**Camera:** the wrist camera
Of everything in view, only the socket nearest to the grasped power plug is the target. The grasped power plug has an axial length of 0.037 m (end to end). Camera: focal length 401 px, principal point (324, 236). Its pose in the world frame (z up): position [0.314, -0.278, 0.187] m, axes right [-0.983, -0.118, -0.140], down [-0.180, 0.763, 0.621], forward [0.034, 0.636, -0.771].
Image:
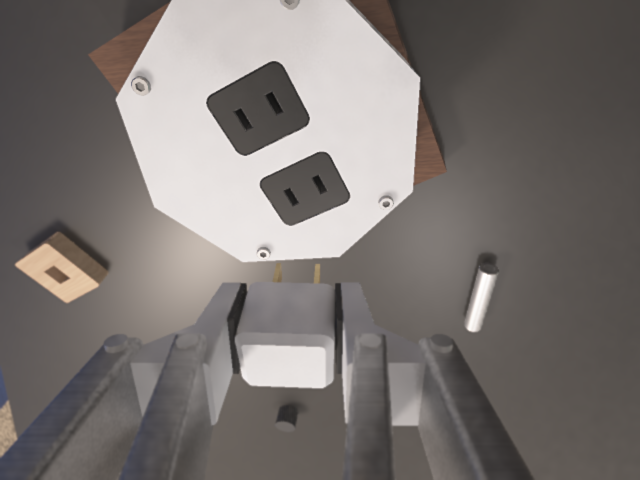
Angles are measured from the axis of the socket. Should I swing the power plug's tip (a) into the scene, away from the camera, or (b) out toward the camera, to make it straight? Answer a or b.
a
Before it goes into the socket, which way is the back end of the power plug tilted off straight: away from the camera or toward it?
The back end is tilted 2.1° away from the camera.
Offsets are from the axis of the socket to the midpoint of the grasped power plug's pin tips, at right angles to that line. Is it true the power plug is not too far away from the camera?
No
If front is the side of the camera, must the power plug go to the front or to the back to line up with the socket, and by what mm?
To the front, 9 mm.
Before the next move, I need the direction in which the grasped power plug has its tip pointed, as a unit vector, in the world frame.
[0.09, 0.05, -0.99]
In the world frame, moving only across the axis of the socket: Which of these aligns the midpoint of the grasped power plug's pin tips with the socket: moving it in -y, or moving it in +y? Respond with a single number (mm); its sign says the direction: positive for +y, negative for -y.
-9
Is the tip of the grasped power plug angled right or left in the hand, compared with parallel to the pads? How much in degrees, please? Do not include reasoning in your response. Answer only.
right, 2.4°
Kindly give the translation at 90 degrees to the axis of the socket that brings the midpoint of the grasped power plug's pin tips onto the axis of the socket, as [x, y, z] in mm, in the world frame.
[0.2, -8.6, -0.7]
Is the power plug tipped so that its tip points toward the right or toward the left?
Its tip points toward the right.
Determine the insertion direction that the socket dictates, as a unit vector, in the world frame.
[0.13, 0.09, -0.99]
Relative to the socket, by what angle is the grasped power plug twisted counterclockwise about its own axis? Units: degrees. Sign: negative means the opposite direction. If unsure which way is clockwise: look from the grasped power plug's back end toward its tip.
-26.4
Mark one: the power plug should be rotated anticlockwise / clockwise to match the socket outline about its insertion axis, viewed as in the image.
anticlockwise
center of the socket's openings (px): (305, 190)
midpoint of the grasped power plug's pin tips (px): (298, 269)
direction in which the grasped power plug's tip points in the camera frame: [0.04, -0.60, 0.80]
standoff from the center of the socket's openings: 39 mm
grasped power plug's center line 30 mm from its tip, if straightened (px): (292, 341)
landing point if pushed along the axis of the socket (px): (303, 209)
